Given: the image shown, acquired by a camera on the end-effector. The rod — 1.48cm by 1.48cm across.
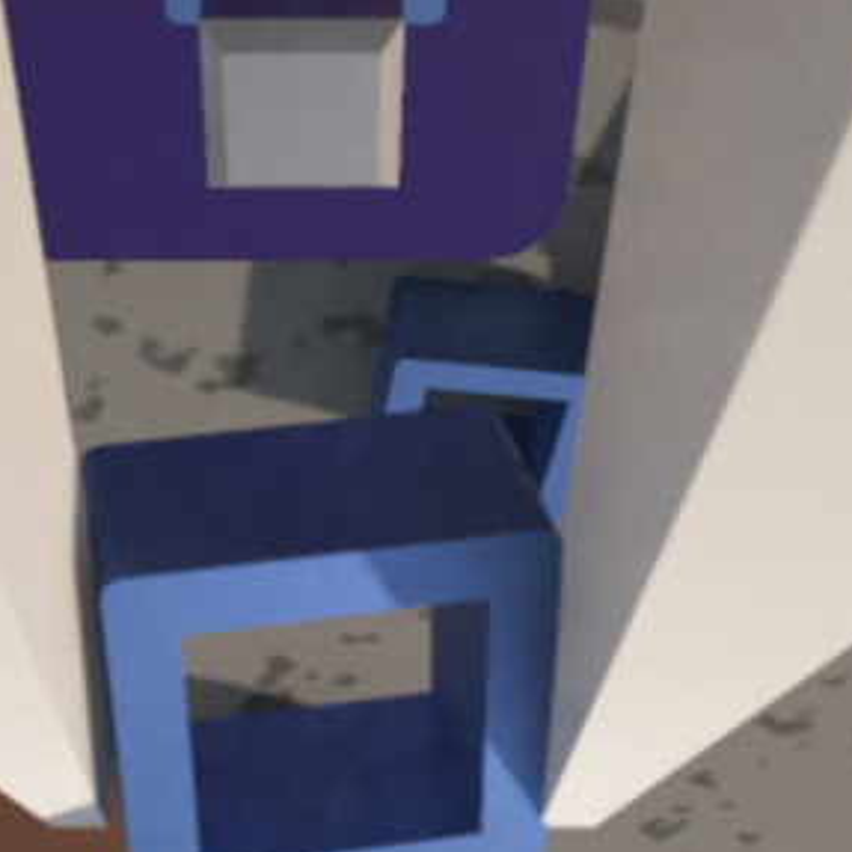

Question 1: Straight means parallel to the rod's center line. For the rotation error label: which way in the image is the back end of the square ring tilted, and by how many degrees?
Right, 10°

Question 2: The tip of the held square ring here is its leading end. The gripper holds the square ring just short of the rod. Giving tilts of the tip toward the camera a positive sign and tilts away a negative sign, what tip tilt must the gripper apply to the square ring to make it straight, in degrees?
+16°
